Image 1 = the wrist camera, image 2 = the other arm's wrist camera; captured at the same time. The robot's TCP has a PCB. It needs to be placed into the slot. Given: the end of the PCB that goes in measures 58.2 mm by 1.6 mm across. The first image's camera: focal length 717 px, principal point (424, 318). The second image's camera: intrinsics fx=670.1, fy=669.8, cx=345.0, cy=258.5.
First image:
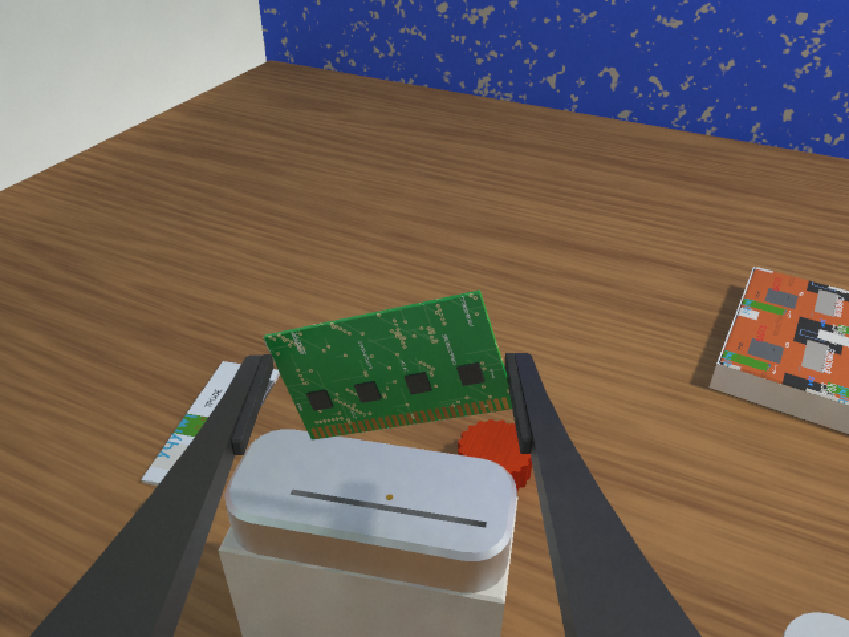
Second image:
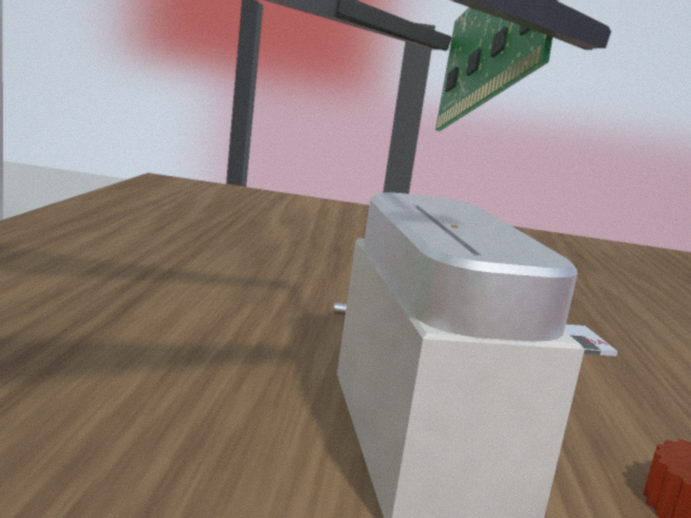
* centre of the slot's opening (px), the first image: (386, 507)
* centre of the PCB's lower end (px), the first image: (409, 423)
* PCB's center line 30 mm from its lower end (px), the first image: (371, 327)
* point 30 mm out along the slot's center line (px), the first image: (383, 436)
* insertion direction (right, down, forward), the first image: [0.00, 0.80, 0.61]
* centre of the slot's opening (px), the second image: (441, 225)
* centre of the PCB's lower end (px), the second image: (482, 102)
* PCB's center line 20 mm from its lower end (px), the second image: (495, 26)
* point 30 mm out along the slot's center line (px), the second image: (460, 112)
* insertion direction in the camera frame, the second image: [-0.13, 0.96, 0.26]
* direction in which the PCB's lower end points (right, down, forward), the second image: [-0.18, 0.98, -0.11]
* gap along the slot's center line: 33 mm
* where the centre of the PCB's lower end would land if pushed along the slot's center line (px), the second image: (458, 232)
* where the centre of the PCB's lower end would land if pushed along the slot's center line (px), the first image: (410, 503)
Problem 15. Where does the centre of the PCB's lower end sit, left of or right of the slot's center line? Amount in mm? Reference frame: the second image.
right, 5 mm
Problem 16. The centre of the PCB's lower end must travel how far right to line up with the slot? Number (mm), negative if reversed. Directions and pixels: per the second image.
-5
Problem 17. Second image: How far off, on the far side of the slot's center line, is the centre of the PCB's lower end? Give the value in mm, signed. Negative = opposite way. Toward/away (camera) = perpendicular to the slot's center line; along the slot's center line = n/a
-5
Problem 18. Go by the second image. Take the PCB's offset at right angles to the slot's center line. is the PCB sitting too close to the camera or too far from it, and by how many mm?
too close to the camera, 5 mm
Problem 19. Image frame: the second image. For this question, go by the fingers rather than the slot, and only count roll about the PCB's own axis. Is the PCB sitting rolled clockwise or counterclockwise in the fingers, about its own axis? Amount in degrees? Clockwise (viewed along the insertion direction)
clockwise, 11°
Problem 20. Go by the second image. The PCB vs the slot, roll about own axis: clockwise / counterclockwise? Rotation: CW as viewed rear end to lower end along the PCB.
counterclockwise
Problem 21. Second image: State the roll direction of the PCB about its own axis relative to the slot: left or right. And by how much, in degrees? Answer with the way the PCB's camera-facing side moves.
right, 2°
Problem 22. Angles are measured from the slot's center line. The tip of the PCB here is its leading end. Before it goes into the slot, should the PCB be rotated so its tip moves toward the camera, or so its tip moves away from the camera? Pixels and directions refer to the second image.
It should be rotated so its tip moves away from the camera.
